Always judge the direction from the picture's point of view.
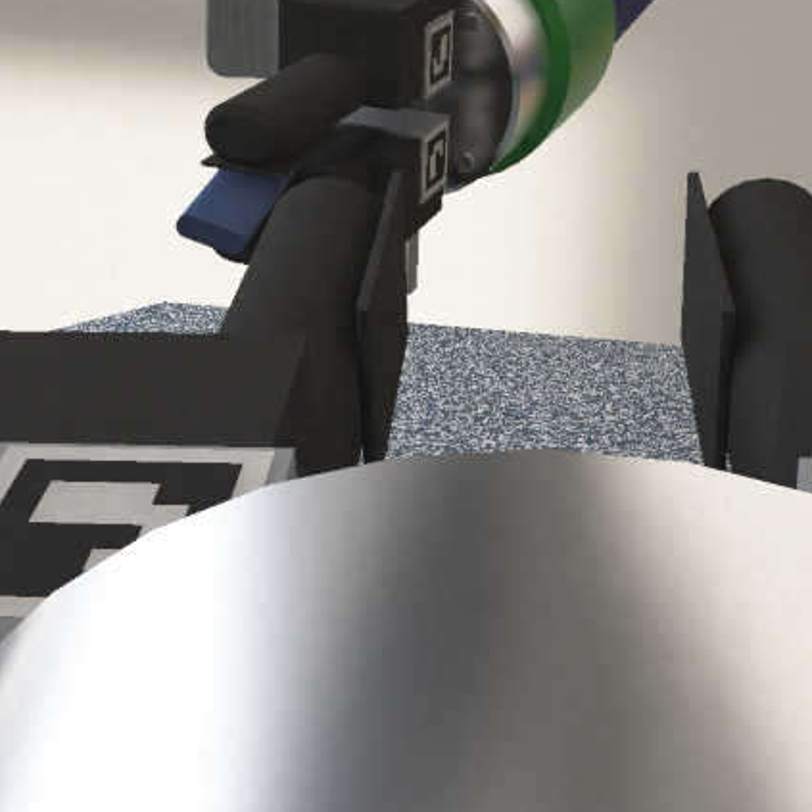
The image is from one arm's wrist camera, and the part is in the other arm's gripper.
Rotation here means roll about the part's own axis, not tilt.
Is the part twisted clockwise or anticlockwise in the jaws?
clockwise
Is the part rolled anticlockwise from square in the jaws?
no
